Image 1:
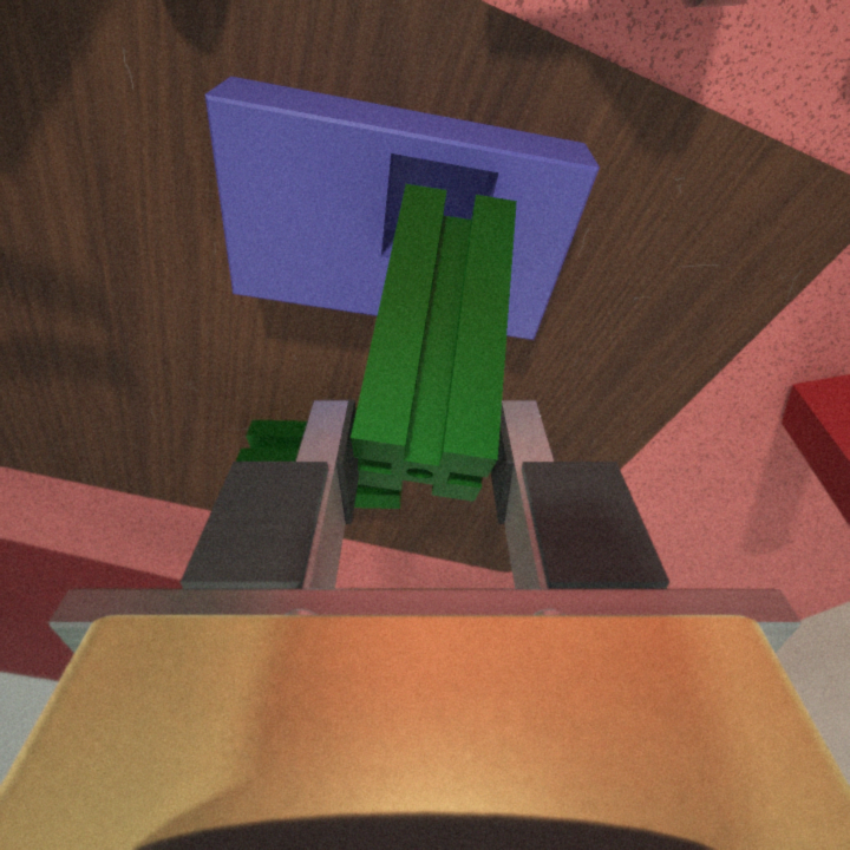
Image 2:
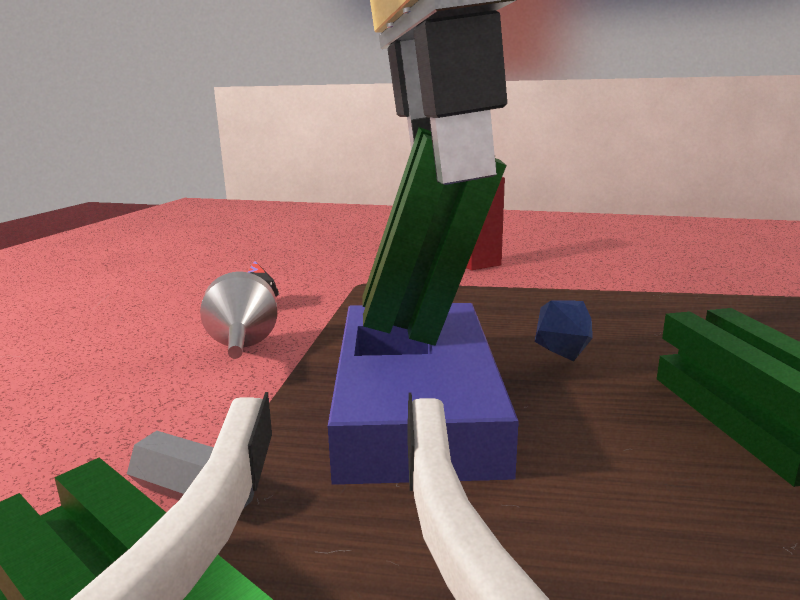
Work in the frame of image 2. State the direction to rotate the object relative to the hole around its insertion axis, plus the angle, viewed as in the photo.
clockwise, 3°
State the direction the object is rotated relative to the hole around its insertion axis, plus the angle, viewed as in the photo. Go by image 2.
counterclockwise, 3°
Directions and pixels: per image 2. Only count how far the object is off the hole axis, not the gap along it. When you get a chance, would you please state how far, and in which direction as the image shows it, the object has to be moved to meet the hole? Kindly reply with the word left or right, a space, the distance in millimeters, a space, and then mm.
left 1.8 mm
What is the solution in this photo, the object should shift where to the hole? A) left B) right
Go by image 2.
A
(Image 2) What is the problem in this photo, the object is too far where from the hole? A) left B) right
B
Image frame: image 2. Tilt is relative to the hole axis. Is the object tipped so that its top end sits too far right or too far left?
right
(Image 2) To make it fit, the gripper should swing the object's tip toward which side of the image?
Right
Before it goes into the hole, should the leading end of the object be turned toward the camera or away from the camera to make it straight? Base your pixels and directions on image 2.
toward
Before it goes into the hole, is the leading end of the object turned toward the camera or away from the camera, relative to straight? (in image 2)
away
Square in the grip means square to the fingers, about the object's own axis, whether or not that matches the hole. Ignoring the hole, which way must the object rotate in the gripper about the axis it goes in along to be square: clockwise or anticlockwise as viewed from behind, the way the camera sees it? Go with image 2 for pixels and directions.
anticlockwise
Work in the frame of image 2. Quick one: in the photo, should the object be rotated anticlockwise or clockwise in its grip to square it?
It should be rotated anticlockwise in its grip.
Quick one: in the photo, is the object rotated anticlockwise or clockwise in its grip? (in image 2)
It's rotated clockwise in its grip.
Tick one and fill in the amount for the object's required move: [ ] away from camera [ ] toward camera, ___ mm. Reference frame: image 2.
Toward camera, 5.9 mm
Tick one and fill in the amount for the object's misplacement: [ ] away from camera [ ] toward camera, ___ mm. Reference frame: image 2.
Away from camera, 5.9 mm
